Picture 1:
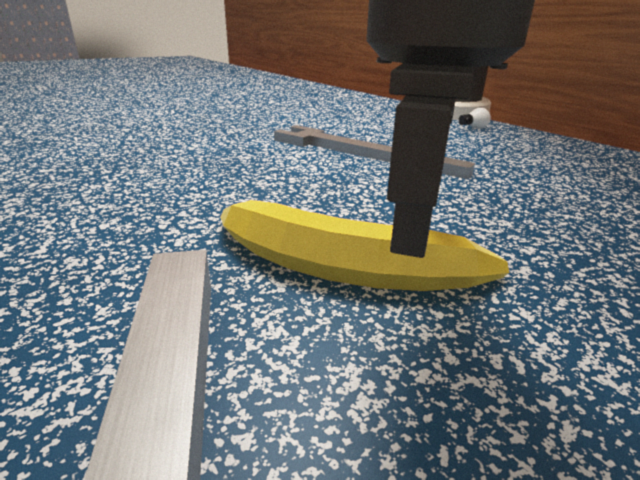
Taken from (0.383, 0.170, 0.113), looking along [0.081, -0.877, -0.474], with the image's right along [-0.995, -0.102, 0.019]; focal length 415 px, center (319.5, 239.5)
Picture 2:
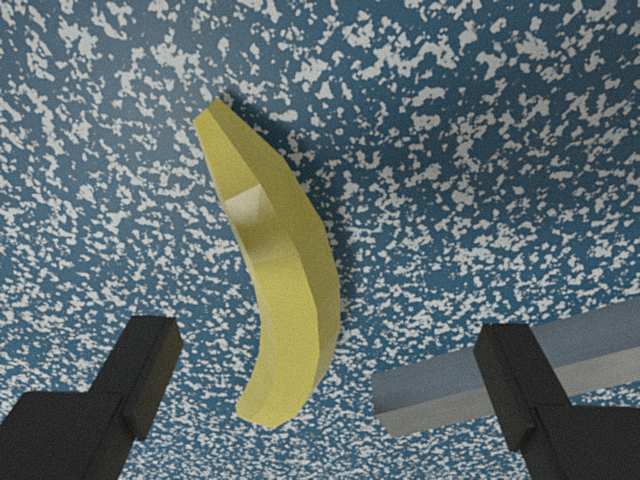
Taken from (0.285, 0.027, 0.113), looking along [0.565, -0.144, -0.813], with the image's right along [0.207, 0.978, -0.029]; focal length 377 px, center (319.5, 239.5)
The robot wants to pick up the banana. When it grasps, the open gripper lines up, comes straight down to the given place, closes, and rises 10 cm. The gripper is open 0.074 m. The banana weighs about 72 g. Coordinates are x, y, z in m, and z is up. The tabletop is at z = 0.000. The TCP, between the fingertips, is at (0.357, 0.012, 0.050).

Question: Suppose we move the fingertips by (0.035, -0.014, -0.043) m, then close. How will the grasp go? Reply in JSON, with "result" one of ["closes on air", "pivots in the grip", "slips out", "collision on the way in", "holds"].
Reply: {"result": "holds"}

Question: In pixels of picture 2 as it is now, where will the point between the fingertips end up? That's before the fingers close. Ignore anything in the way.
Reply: (310, 310)

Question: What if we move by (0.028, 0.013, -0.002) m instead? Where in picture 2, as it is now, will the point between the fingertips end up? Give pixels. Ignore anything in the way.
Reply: (389, 385)

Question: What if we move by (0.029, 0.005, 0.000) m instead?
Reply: (363, 397)

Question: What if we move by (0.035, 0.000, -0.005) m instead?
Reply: (349, 395)

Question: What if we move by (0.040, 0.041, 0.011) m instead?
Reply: (503, 446)

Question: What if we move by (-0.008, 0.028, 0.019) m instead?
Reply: (465, 370)

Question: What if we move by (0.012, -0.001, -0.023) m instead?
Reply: (332, 300)

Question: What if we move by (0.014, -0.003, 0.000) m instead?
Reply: (324, 369)

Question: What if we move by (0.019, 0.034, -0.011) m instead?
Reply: (454, 333)
